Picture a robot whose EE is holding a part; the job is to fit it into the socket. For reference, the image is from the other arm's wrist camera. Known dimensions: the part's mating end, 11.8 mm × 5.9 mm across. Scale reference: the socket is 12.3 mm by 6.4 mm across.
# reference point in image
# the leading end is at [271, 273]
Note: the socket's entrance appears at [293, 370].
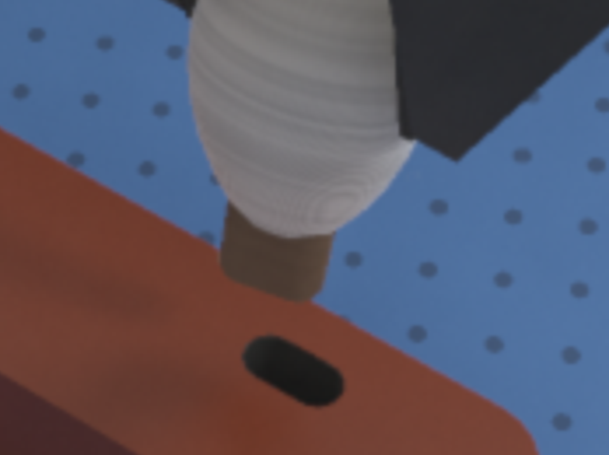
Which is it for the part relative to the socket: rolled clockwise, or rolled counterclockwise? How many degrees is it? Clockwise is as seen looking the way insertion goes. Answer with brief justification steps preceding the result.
Across its leading end, its midline runs from [223, 256] to [319, 290]
Matched to the socket, that would run from [228, 248] to [313, 298]
So it's rolled about 13° counterclockwise
Answer: 13° counterclockwise
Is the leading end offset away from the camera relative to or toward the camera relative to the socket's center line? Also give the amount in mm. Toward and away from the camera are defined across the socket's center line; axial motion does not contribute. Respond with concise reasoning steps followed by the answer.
Leading end at [271, 273], socket at [293, 370]
Gap along the axis ≈ 13.2 mm
Pushed straight in, it lands at [261, 349]
Its miss has a component of 16.5 px away from the camera
Scale that way ≈ 6.96 px/mm
Offset = 16.5 / 6.96 = 2.4 mm
Answer: 2.4 mm away
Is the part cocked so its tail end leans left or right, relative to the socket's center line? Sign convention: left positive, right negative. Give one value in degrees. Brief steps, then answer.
Leading end at [271, 273]
30 mm back along its center line: [308, 70]
If it were straight, that would be at [297, 67]
The difference has a component of 11.0 px right
At about 10.45 px/mm, that's 11.0 / 10.45 = 1.1 mm
Its tail end leans asin(1.1 / 30) = 2° that way, so its leading end points left
Answer: -2
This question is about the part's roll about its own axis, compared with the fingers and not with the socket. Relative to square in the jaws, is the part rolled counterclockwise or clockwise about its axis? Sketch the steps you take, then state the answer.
Across its leading end, its midline runs from [223, 256] to [319, 290]
Square in the fingers, that would run from [228, 248] to [313, 298]
So it's rolled about 13° counterclockwise
Answer: counterclockwise
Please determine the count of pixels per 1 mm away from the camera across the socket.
7.0
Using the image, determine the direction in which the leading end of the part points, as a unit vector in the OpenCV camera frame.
[-0.08, 0.50, 0.86]
